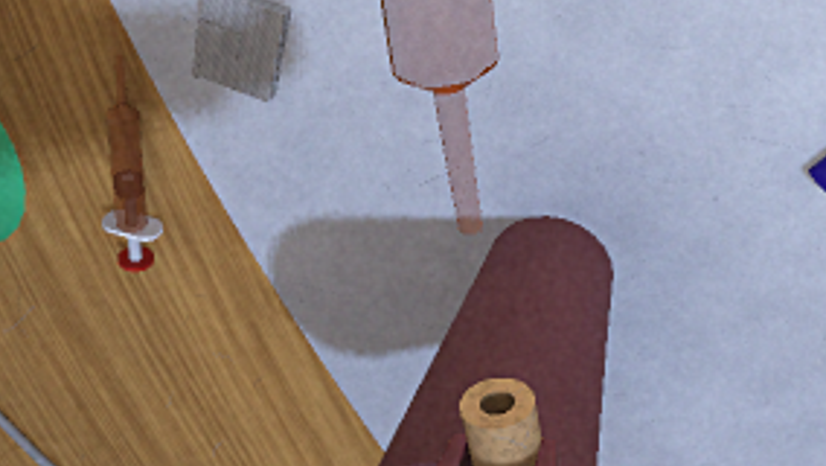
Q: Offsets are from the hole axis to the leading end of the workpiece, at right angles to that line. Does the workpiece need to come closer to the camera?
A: Yes.
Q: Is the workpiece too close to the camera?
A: No.
